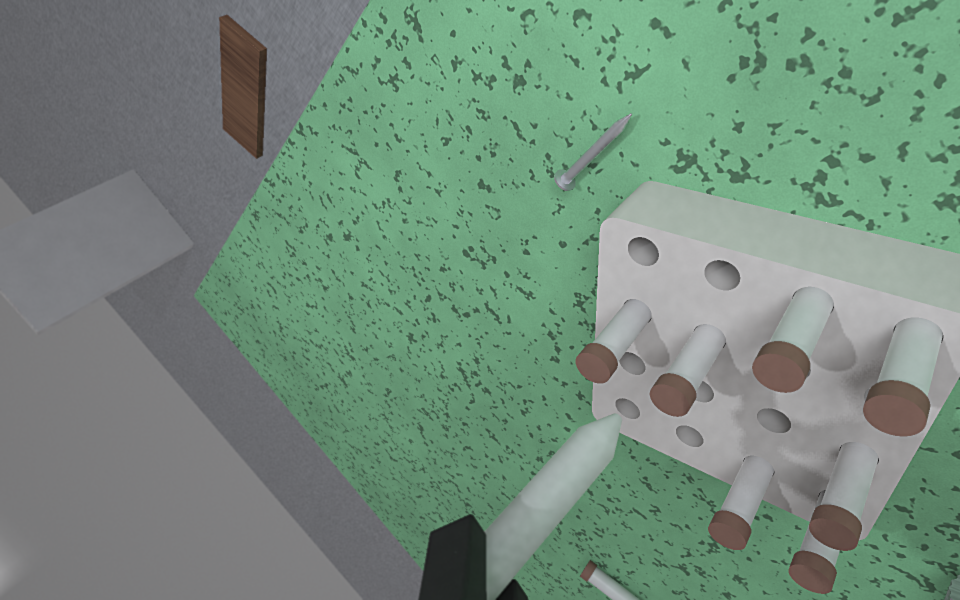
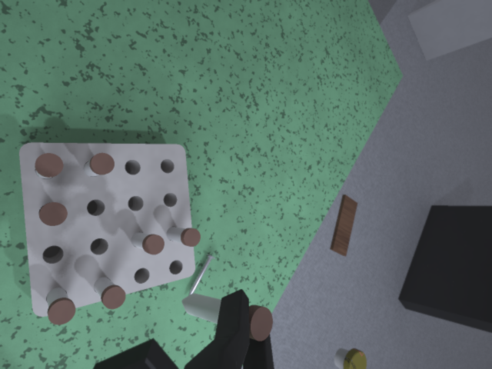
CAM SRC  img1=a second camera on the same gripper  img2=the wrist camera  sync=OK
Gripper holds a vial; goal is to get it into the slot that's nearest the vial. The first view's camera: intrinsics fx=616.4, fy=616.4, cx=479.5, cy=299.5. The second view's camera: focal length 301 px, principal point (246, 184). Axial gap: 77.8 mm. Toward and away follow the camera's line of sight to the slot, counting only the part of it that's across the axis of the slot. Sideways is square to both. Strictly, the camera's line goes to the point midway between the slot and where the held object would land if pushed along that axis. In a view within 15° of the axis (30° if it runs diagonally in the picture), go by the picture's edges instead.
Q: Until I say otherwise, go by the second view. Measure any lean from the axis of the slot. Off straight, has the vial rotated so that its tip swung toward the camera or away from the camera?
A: Toward the camera

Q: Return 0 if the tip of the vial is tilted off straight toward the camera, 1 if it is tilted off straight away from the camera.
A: 0

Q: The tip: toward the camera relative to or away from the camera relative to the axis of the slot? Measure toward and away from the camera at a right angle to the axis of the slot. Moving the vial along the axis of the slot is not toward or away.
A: away

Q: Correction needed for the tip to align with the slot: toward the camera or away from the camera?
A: toward

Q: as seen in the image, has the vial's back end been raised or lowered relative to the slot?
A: it's been raised.
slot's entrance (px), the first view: (722, 275)
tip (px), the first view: (617, 417)
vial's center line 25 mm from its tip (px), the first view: (562, 480)
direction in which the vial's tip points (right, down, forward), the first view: [0.67, -0.56, 0.48]
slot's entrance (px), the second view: (142, 275)
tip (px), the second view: (183, 301)
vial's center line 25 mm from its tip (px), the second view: (207, 308)
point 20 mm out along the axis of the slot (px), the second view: (150, 280)
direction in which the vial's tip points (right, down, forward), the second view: [-0.67, 0.13, 0.73]
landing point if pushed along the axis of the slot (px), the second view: (143, 276)
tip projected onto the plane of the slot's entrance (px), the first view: (718, 272)

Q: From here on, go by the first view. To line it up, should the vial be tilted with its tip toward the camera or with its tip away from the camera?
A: Tilt it 6° with its tip away from the camera.

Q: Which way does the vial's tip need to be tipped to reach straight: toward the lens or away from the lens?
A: Away from the lens, by 6°.
